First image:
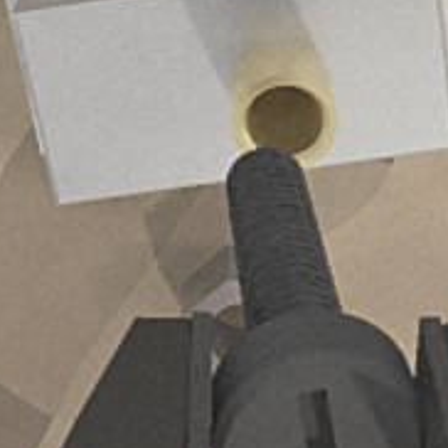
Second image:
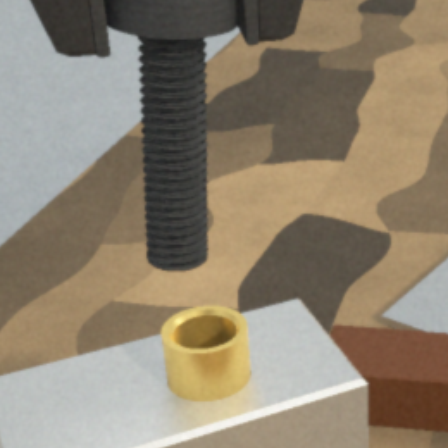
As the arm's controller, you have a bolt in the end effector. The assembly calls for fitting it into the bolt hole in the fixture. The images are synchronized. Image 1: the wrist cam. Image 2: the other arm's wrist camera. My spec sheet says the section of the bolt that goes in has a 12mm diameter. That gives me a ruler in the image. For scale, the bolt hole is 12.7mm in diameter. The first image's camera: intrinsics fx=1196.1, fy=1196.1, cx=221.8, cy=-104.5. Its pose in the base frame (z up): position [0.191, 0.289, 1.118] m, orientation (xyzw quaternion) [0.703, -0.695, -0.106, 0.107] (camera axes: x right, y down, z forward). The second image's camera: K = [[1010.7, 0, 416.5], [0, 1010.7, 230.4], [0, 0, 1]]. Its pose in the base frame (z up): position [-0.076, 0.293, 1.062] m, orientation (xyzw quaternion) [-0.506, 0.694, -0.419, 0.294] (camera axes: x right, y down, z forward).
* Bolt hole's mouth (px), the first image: (284, 123)
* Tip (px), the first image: (264, 181)
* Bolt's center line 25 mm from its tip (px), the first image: (285, 282)
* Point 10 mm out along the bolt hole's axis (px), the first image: (288, 155)
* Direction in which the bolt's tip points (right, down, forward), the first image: [-0.07, -0.28, 0.96]
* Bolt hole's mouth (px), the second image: (204, 328)
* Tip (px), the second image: (177, 258)
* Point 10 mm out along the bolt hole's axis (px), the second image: (200, 286)
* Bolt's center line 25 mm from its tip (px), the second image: (174, 137)
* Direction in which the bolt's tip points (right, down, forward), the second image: [-0.08, 0.89, 0.44]
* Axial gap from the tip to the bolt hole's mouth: 17 mm
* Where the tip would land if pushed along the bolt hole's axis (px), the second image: (185, 332)
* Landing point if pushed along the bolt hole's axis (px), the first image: (261, 124)
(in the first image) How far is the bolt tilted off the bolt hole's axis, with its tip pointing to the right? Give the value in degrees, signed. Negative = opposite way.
-4
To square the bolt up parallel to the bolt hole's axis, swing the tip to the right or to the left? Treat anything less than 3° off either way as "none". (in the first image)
Right
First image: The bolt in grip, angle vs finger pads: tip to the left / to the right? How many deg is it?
Left, 4°
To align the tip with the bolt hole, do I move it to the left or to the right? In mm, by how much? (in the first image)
Right, 4 mm
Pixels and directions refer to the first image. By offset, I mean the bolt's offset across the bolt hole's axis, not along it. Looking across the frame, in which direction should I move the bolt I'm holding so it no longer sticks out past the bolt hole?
To the right.
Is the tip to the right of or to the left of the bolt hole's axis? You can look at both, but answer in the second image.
Left
